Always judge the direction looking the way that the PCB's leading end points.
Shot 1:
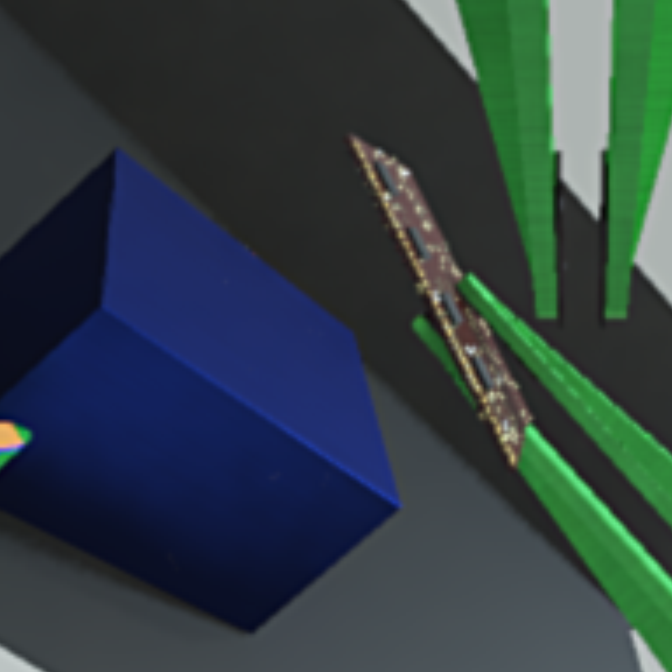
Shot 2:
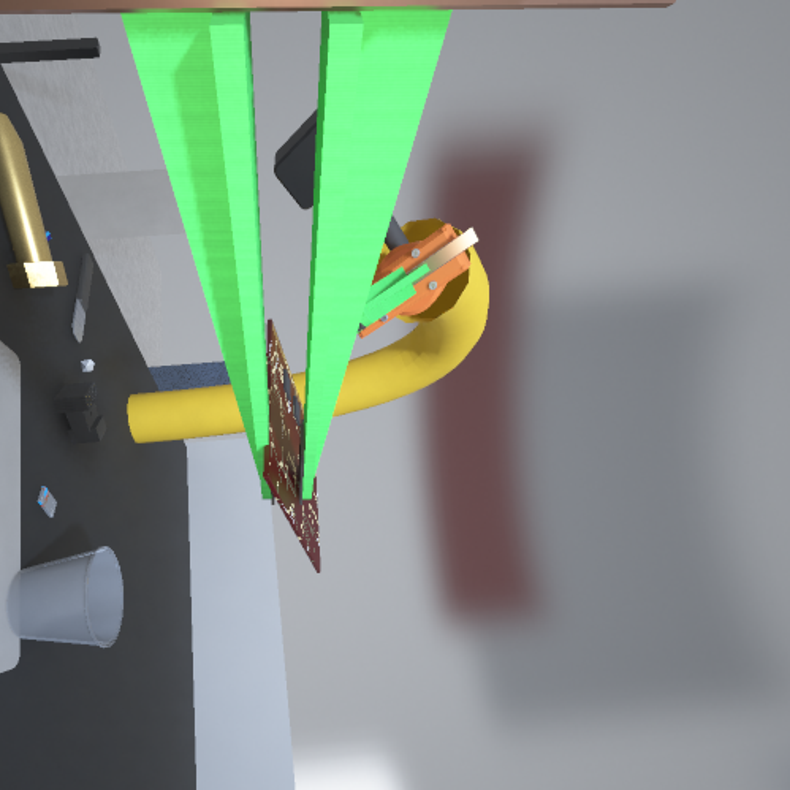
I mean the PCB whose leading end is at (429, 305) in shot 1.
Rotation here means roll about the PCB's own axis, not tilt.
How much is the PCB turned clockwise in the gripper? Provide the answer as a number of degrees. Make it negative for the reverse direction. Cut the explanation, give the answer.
-15
